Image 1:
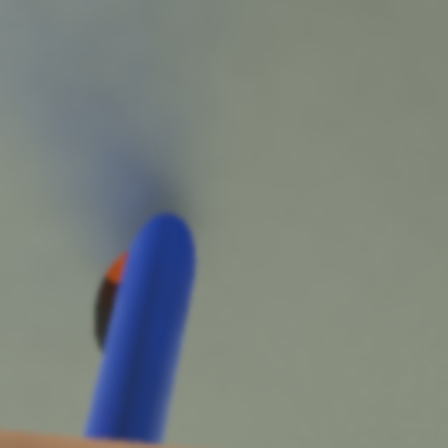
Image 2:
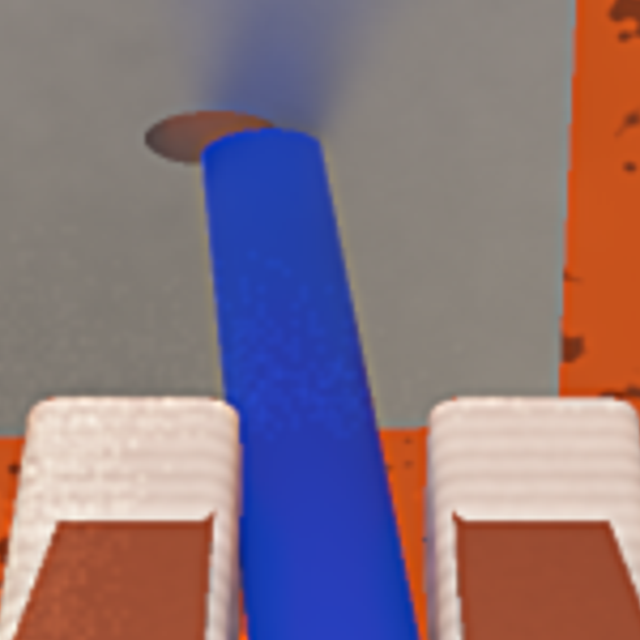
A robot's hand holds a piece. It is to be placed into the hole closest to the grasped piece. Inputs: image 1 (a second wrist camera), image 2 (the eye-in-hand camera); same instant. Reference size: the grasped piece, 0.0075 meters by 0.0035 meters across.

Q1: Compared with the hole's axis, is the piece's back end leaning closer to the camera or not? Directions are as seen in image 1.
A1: yes

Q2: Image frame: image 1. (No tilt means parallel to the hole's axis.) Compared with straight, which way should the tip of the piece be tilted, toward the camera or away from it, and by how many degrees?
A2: Toward the camera, 8°

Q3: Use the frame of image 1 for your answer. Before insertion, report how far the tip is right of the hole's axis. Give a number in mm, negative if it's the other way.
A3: +1.1

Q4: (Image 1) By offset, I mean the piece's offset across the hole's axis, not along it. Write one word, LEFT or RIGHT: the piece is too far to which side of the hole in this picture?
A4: RIGHT

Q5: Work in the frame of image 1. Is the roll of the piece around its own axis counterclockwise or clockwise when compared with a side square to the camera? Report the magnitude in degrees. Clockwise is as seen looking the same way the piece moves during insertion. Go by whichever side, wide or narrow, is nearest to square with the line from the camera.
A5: 1° counterclockwise

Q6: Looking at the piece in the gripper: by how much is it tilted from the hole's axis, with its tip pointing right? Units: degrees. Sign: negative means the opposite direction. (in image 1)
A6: +9

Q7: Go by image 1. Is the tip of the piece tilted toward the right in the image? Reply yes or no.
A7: yes

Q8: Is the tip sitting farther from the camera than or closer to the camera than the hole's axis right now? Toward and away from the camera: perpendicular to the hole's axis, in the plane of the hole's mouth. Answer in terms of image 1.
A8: closer

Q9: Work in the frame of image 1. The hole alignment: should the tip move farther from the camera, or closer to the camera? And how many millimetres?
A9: 2.8 mm farther
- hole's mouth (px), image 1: (138, 309)
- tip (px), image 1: (159, 273)
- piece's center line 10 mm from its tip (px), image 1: (133, 393)
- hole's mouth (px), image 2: (212, 138)
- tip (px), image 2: (261, 151)
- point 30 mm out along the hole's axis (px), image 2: (184, 536)
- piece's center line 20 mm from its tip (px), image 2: (290, 348)
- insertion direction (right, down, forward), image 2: [0.00, -0.60, 0.80]
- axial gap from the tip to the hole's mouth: 0.6 mm
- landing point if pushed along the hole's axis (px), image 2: (261, 145)
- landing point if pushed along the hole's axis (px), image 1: (158, 265)
